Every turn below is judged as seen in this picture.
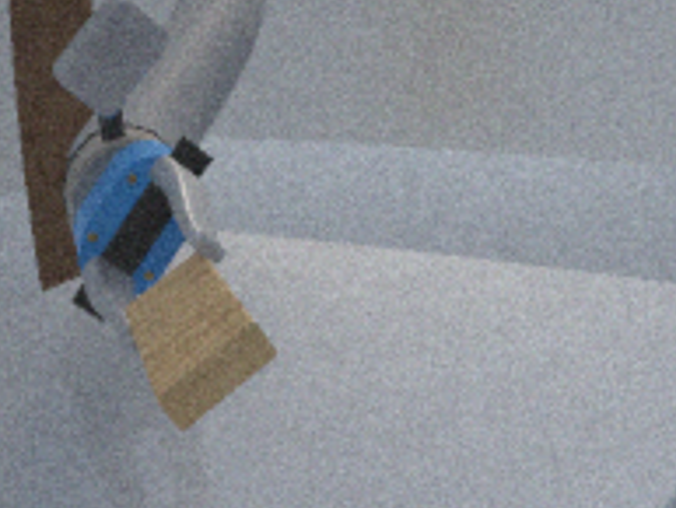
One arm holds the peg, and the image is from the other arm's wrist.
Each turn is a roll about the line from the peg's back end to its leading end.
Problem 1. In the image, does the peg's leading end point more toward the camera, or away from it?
toward

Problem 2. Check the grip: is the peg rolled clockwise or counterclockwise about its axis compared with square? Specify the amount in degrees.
19° clockwise
